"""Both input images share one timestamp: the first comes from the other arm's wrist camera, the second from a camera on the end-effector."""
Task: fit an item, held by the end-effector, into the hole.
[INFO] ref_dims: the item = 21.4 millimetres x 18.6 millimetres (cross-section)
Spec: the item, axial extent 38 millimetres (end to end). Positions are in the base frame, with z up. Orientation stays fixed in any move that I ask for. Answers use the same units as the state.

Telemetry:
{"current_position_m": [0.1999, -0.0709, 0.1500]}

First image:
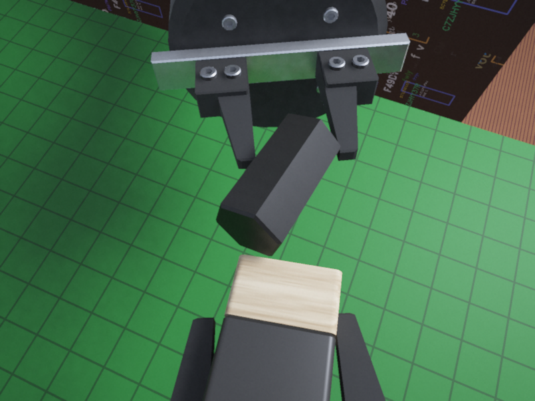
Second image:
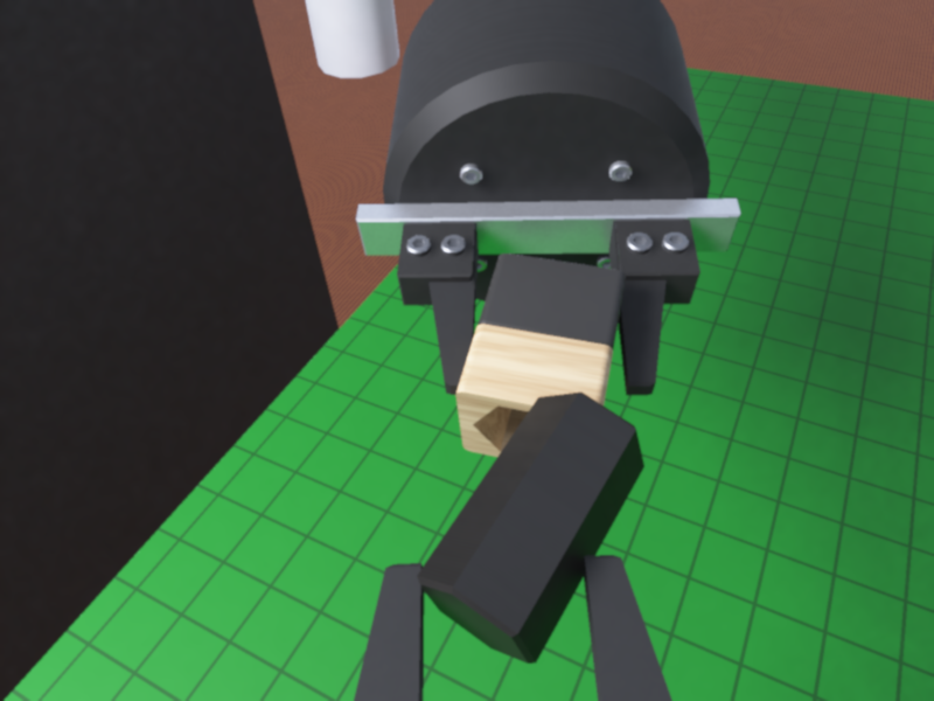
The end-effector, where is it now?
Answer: [0.1999, -0.0709, 0.1500]
